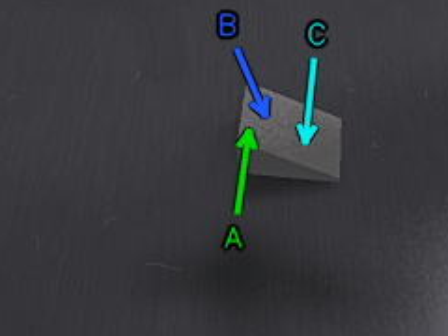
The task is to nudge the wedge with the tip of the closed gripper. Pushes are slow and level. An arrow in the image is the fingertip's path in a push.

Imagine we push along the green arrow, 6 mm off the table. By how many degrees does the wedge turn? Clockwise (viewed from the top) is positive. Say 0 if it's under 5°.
63
